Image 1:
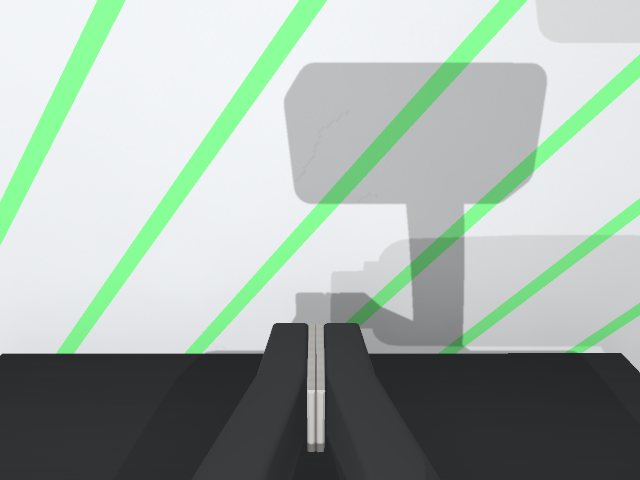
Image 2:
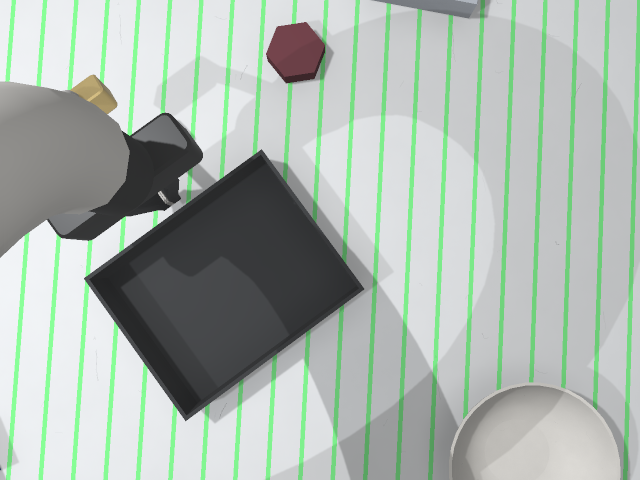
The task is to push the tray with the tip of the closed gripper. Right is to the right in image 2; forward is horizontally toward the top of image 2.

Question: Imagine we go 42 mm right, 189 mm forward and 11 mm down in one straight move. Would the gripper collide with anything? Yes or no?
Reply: No
